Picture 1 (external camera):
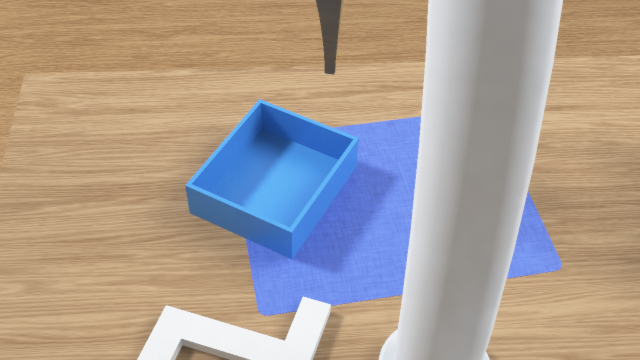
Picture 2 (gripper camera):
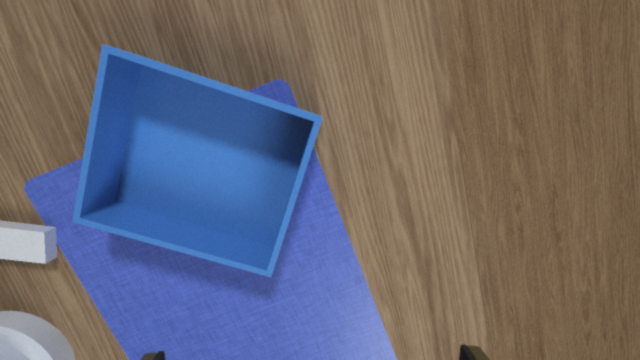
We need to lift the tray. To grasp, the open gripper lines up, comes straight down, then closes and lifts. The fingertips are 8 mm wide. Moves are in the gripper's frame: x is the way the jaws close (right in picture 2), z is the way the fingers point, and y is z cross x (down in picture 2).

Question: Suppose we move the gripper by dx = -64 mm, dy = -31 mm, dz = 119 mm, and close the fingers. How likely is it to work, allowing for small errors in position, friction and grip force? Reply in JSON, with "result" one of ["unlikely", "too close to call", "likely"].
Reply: {"result": "unlikely"}

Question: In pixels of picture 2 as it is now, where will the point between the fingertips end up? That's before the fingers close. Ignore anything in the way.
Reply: (218, 186)

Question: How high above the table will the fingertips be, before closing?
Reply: 19 mm
